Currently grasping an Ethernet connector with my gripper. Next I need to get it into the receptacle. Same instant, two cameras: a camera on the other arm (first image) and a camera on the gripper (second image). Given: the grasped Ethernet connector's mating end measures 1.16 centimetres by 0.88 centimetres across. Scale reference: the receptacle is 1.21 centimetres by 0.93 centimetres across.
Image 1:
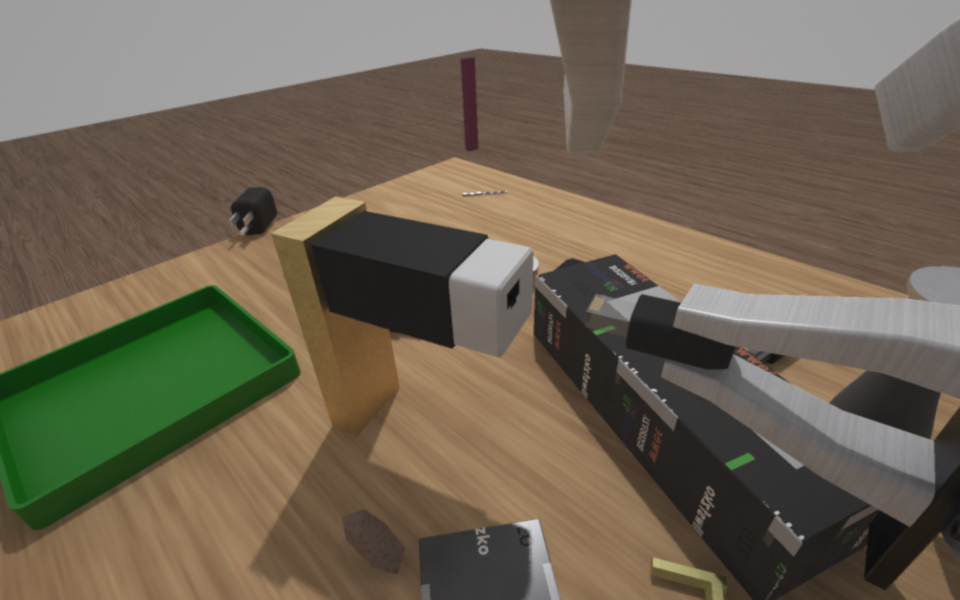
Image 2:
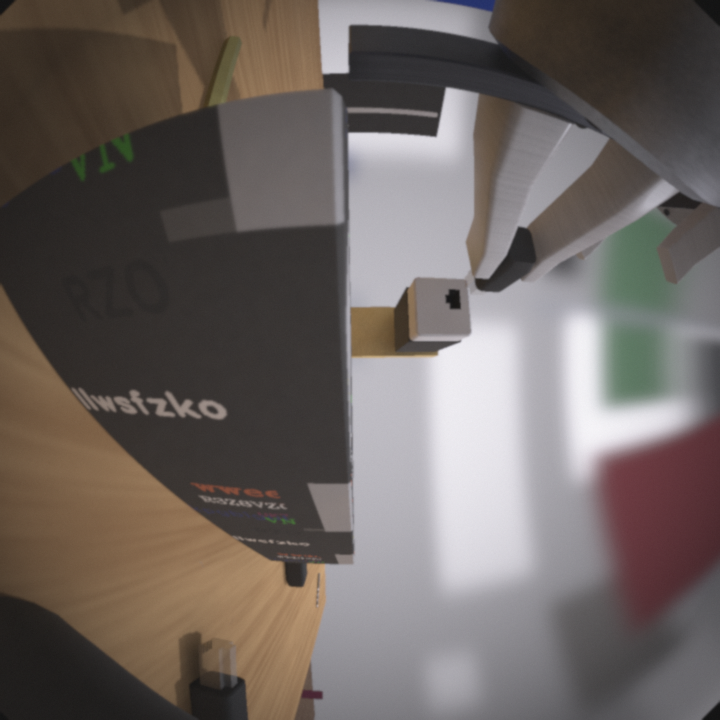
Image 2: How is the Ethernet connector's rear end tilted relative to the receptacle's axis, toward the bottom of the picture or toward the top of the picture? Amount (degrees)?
Up, 1°
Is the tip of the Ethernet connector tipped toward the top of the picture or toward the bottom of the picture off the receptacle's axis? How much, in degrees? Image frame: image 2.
Down, 1°
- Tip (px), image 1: [590, 310]
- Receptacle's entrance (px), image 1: [513, 293]
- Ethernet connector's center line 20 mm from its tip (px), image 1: [647, 324]
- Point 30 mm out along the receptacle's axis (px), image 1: [591, 312]
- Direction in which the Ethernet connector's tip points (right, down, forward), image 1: [-0.89, -0.23, 0.40]
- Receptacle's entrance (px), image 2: [454, 299]
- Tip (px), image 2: [474, 283]
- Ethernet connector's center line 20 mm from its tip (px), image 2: [491, 269]
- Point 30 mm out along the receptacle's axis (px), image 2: [473, 283]
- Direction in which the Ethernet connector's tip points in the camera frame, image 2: [-0.01, 0.08, 1.00]
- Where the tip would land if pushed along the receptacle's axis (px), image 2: [456, 299]
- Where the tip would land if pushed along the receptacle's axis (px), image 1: [513, 291]
